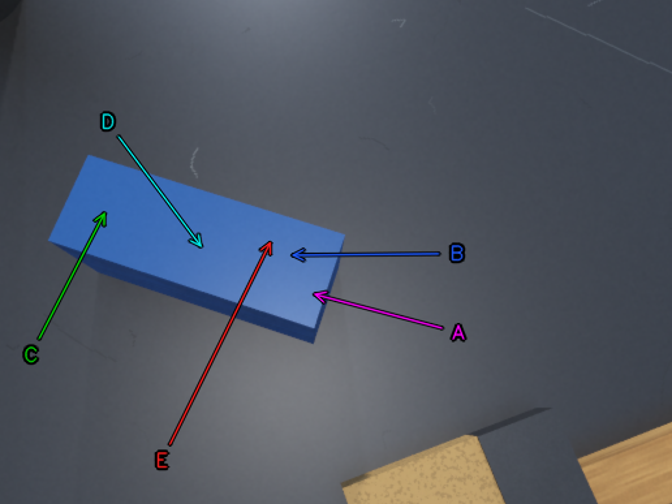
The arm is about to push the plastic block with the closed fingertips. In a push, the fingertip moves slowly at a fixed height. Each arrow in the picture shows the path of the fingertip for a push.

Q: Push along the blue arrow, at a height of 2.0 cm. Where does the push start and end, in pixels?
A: From (438, 253) to (293, 255)

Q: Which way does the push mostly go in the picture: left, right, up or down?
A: left

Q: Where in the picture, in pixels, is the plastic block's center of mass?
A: (208, 255)

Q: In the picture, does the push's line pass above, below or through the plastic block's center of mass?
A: Through it

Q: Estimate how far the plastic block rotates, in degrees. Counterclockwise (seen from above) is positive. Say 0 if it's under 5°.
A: 0
